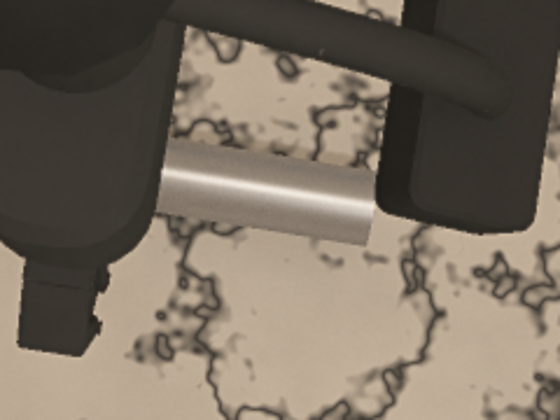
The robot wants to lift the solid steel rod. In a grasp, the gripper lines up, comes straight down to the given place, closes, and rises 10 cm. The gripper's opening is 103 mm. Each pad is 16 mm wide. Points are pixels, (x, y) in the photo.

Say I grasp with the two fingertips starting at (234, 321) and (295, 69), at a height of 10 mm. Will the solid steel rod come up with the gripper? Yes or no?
Yes
